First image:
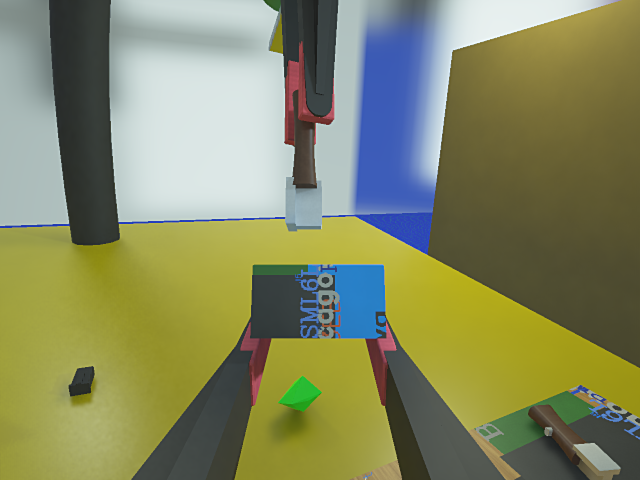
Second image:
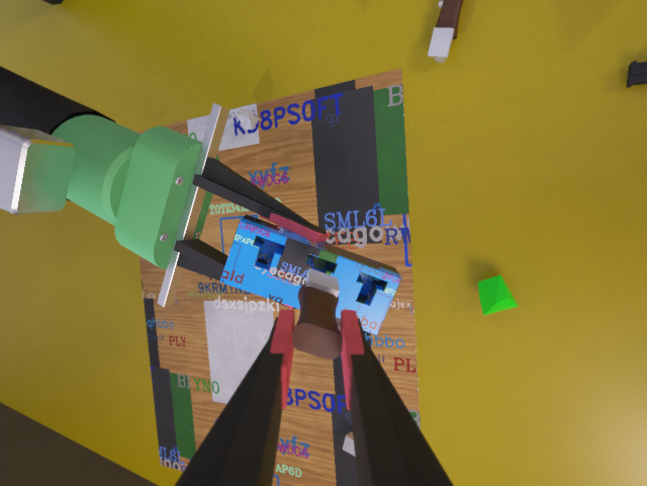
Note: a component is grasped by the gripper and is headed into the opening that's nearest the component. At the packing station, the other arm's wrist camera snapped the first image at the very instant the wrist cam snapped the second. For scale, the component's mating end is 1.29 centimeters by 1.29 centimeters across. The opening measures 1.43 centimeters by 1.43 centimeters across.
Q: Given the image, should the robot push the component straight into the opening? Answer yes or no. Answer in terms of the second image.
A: Yes. It's lined up and straight, so push it straight in.
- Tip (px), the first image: [304, 227]
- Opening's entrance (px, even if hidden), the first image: [304, 282]
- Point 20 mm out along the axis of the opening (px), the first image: [305, 227]
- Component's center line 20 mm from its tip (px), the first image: [304, 176]
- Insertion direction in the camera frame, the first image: [0.00, 0.98, -0.19]
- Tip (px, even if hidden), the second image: [318, 285]
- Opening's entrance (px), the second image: [318, 272]
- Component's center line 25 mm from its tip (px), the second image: [317, 308]
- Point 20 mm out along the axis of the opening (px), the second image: [317, 286]
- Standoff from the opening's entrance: 20.0 mm
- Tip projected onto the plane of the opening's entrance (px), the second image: [318, 272]
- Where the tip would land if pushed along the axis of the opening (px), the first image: [303, 282]
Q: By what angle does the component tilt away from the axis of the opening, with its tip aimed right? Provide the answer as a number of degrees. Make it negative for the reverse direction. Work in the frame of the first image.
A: 0
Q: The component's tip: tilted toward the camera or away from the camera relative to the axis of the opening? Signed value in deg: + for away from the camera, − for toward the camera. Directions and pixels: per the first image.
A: 0
